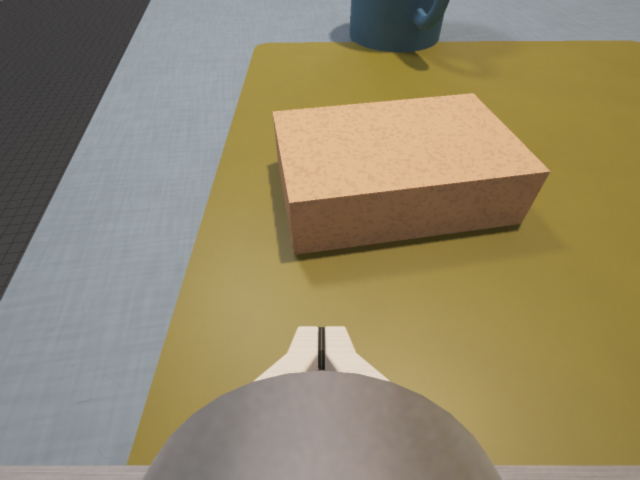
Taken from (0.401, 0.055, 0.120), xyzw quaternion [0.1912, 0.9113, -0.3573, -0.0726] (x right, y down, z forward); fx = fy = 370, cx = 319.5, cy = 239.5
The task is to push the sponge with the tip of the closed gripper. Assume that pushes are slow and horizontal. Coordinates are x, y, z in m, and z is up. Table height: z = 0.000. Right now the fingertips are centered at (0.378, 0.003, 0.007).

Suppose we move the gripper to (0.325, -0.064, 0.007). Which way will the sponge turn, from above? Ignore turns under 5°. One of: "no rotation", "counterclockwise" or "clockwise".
clockwise

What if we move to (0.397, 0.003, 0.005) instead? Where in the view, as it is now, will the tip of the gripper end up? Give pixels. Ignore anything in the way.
(264, 369)
